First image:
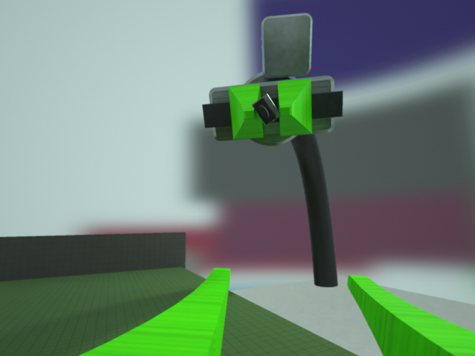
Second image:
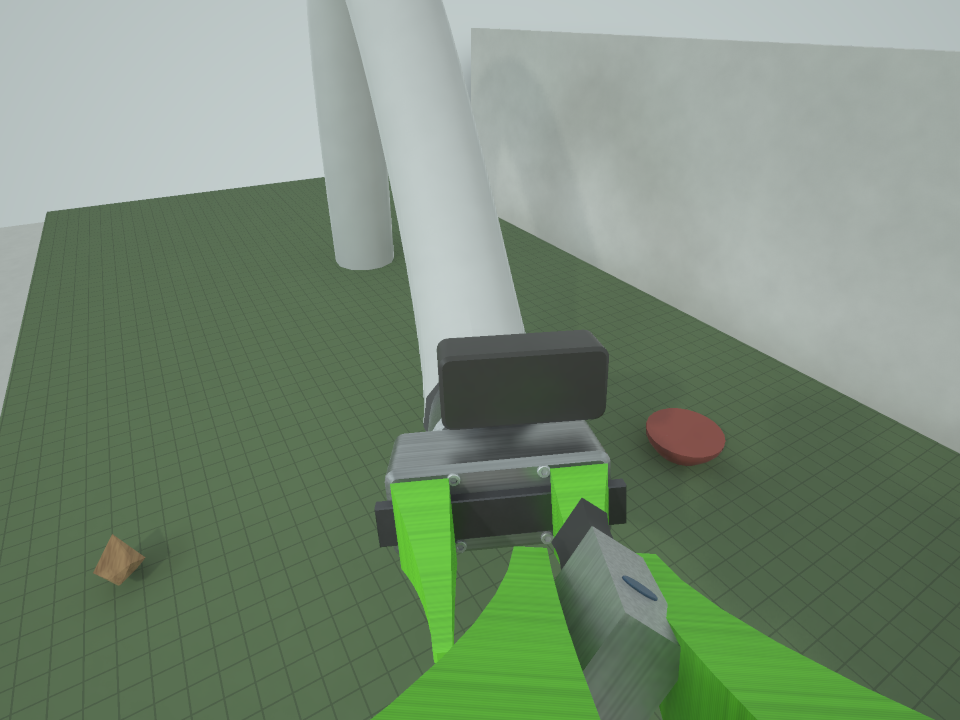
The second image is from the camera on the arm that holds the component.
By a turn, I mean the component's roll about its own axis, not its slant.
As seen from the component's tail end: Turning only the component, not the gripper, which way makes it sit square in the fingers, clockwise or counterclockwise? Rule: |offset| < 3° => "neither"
Counterclockwise
